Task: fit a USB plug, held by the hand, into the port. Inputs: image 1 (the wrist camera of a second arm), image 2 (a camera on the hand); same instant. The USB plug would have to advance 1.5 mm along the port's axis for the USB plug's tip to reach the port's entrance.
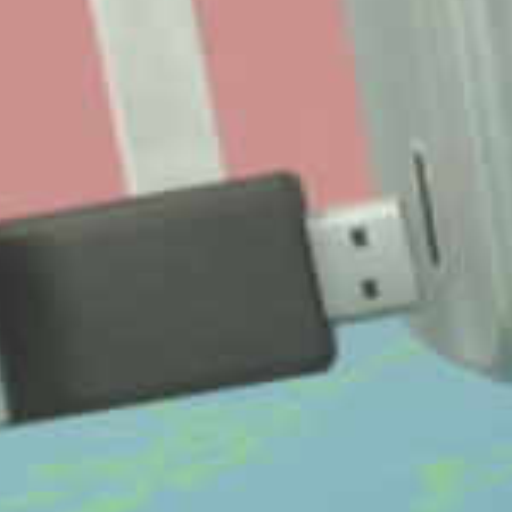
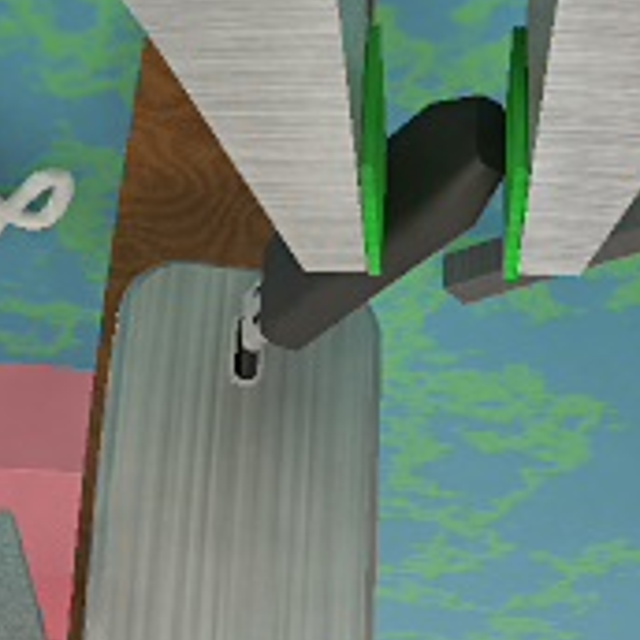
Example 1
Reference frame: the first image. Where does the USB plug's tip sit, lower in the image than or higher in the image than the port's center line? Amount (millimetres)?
2.8 mm lower
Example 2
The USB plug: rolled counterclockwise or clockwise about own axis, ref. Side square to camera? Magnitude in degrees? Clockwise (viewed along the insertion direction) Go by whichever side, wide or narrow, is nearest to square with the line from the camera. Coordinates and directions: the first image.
7° clockwise
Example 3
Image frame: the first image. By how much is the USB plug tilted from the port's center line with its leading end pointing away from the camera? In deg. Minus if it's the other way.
-21
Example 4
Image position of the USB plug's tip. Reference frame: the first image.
(413, 252)
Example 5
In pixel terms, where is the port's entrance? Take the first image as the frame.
(427, 209)
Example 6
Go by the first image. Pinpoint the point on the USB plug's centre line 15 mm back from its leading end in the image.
(203, 289)
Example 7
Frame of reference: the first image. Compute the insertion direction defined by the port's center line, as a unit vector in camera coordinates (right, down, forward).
[0.92, -0.22, 0.34]
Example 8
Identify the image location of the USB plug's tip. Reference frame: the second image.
(251, 320)
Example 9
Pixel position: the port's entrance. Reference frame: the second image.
(247, 347)
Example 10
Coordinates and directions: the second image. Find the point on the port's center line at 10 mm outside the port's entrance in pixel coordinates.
(262, 307)
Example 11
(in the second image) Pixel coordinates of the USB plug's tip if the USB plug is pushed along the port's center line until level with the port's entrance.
(248, 326)
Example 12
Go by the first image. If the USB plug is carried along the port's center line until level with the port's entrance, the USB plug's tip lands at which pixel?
(434, 249)
